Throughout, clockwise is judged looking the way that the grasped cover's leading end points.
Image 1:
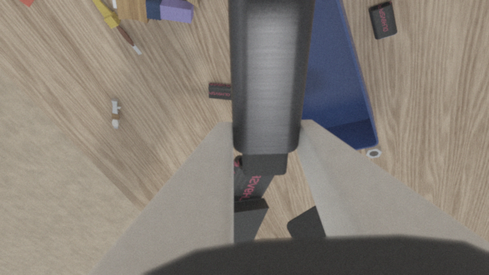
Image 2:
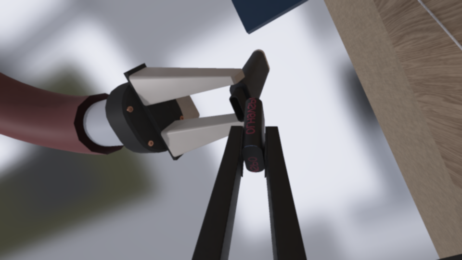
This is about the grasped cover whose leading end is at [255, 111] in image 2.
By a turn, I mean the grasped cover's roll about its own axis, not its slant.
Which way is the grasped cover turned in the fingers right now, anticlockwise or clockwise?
anticlockwise
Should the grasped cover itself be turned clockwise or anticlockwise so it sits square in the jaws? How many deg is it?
clockwise, 7°
